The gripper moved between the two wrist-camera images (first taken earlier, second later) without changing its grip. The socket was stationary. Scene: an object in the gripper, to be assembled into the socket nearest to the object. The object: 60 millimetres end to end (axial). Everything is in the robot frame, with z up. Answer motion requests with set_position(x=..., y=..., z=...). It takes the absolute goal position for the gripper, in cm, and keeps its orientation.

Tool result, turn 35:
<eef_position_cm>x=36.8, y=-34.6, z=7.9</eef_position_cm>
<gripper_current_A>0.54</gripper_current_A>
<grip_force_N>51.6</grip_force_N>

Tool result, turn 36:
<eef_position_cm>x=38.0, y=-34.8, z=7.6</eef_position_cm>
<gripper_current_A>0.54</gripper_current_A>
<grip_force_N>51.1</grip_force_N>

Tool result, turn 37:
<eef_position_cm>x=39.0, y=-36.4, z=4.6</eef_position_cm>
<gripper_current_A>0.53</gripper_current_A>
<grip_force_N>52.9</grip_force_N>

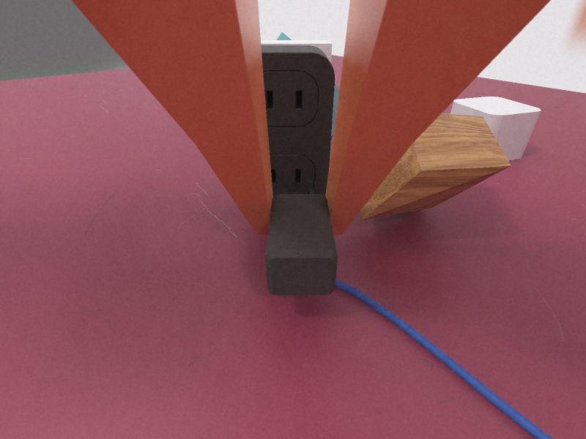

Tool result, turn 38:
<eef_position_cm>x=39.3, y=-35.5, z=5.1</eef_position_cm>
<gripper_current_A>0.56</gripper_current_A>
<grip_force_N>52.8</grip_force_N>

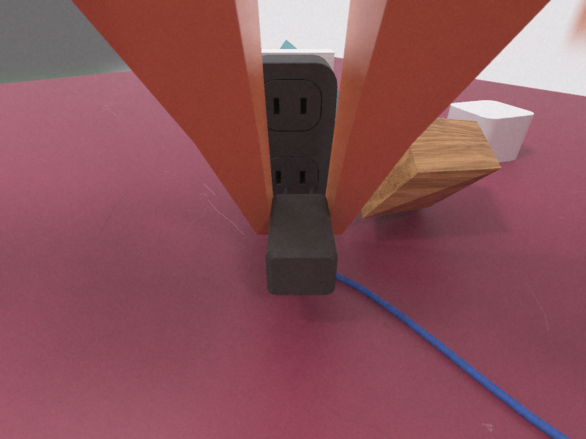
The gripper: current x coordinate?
39.3
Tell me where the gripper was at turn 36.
x=38.0, y=-34.8, z=7.6
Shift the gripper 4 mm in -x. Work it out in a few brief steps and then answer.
Now at x=39.3, y=-35.5, z=5.1
Move by x=-0.4, y=0.0, z=0.0
x: 39.3 - 0.4 = 38.9
y: -35.5 + 0.0 = -35.5
z: 5.1 + 0.0 = 5.1
So: set_position(x=38.9, y=-35.5, z=5.1)
